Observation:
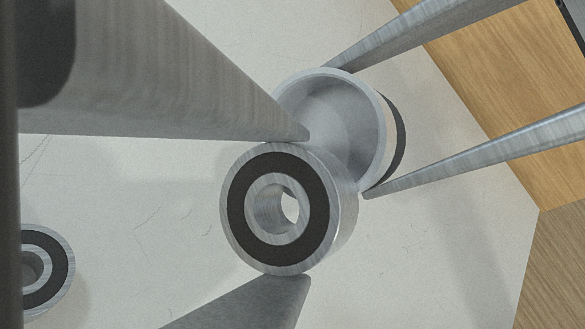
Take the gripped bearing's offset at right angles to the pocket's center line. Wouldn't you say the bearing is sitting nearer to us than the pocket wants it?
No

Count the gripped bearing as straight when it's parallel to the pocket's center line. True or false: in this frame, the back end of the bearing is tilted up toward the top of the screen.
True

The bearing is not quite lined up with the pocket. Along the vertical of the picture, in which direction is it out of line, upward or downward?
Downward

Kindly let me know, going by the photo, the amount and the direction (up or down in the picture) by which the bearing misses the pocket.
Down, 21.0 mm

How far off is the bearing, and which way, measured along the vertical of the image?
21.0 mm toward the bottom
